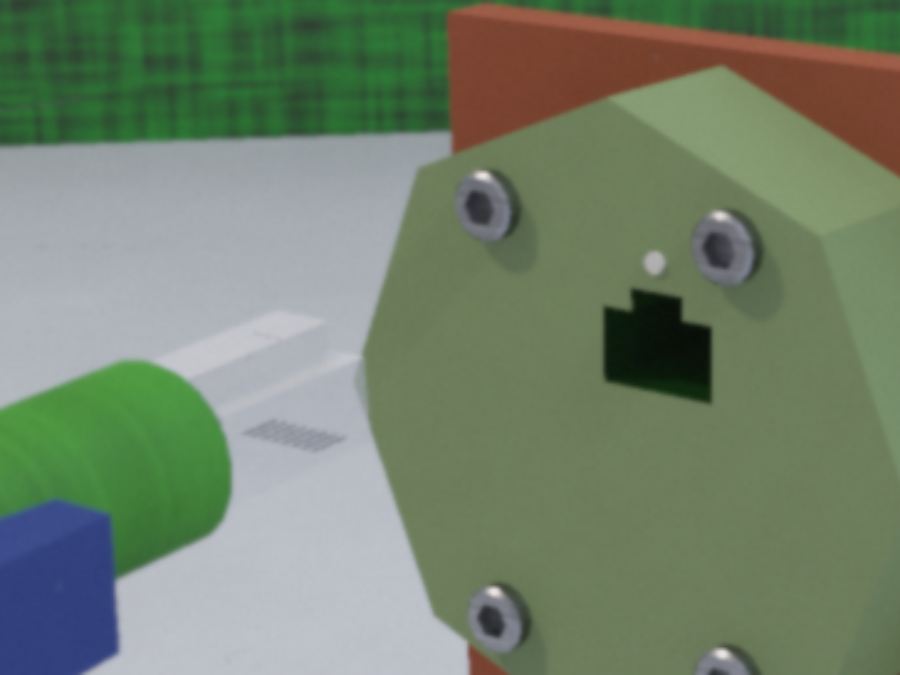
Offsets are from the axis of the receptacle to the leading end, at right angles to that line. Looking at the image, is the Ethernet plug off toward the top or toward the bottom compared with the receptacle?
It's off toward the top of the image.
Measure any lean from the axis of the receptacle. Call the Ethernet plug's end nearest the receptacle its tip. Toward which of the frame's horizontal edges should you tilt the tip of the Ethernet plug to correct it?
Toward the bottom edge
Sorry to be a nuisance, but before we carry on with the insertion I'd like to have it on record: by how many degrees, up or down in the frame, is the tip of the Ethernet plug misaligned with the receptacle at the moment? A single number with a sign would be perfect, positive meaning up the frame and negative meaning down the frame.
+3°
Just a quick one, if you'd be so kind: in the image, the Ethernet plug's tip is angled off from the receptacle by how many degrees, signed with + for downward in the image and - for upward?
-3°
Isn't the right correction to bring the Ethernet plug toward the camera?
No
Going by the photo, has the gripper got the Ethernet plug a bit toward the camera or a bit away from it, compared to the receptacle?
A bit toward the camera, 12.2 mm.
